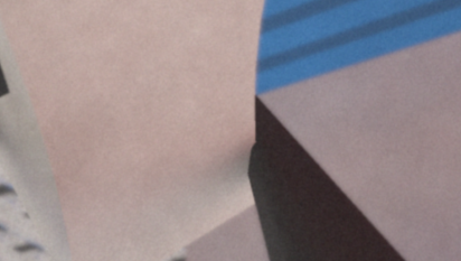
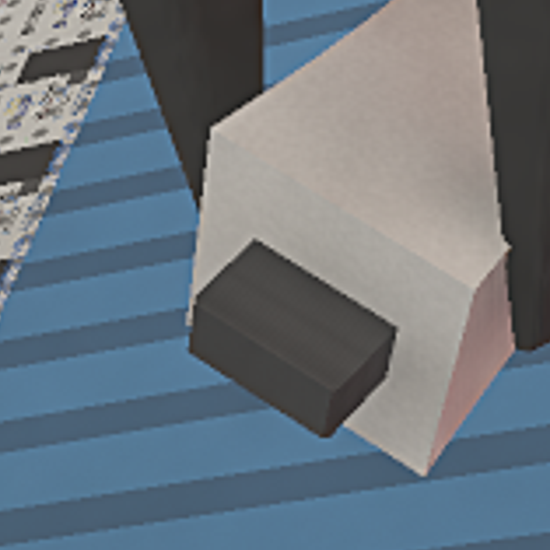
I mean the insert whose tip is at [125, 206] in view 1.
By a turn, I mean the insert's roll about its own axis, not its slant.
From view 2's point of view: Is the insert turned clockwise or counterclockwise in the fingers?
clockwise
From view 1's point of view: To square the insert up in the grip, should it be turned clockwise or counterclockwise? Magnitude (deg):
clockwise, 27.2°
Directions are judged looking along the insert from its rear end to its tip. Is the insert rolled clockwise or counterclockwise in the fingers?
counterclockwise
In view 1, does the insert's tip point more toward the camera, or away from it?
away
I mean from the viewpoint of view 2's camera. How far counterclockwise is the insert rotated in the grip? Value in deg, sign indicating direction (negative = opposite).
-27.2
